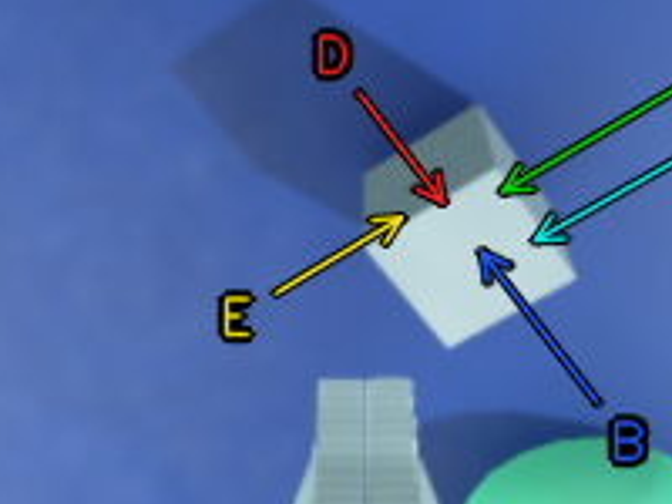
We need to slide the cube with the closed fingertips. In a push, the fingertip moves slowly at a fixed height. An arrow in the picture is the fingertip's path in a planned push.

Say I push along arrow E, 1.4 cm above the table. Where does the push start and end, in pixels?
From [275, 293] to [401, 217]

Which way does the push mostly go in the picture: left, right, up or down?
right

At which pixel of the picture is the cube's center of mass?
[463, 223]

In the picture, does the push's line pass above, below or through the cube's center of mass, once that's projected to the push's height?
Above it

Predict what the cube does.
It slides, and turns clockwise by about 30° (seen from above).
